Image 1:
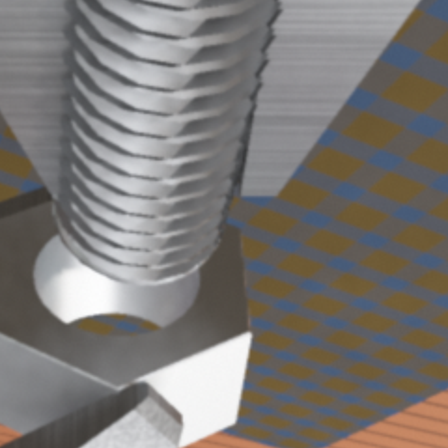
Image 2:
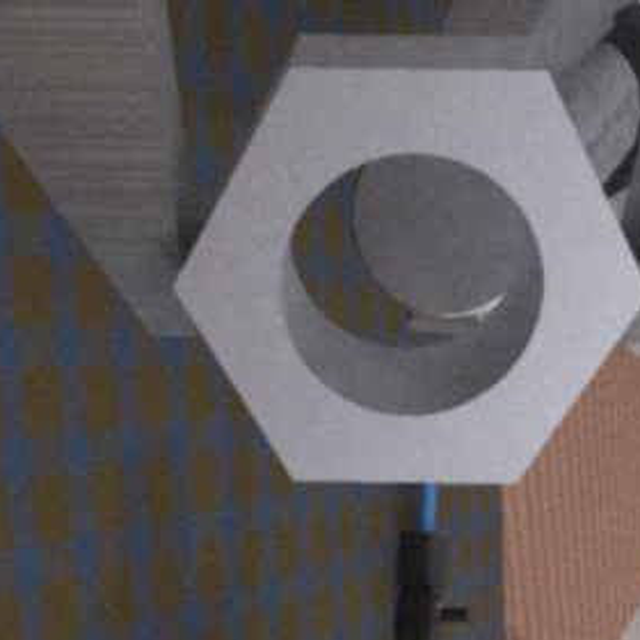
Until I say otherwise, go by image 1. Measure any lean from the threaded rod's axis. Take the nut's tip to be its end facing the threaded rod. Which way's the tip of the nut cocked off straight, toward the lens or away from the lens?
Away
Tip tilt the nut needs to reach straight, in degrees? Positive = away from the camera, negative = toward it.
-16.2°
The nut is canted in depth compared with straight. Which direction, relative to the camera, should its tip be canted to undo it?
Toward the camera
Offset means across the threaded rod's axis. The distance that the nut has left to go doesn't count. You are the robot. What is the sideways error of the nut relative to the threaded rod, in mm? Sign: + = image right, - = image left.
-2.0 mm
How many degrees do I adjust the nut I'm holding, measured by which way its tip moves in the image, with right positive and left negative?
3.2°
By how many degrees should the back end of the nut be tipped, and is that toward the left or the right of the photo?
3.2°, toward the left.
